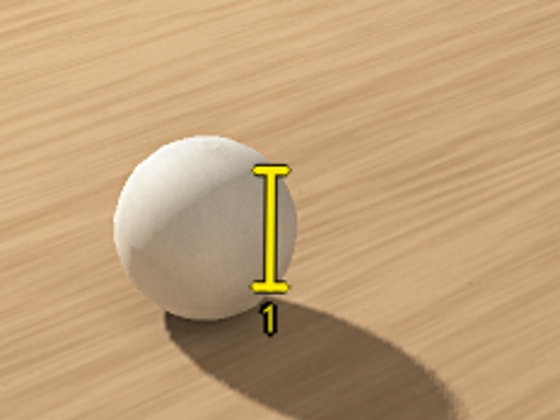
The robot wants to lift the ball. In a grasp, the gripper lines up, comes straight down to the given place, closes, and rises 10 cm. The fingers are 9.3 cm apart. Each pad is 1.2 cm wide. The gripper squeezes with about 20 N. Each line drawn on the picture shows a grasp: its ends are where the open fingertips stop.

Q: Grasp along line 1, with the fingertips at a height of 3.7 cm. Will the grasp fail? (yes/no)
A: yes
